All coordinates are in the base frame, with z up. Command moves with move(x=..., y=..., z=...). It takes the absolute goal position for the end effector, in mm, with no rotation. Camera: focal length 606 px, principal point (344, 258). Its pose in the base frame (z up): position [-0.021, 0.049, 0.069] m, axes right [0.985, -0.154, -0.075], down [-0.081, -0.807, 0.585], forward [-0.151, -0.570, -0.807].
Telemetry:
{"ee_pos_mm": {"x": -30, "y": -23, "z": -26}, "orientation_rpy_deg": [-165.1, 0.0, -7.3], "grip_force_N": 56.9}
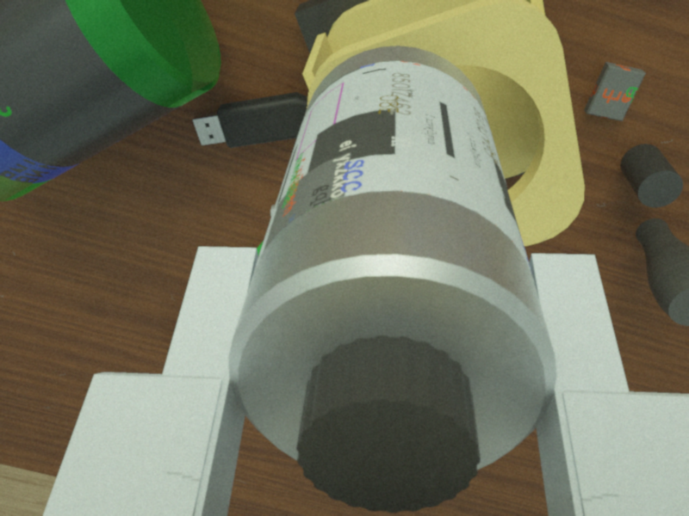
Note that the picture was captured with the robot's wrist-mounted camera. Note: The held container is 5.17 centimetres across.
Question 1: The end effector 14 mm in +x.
move(x=-16, y=-23, z=-26)
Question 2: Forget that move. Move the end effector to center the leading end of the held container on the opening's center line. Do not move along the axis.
move(x=-12, y=-35, z=-26)
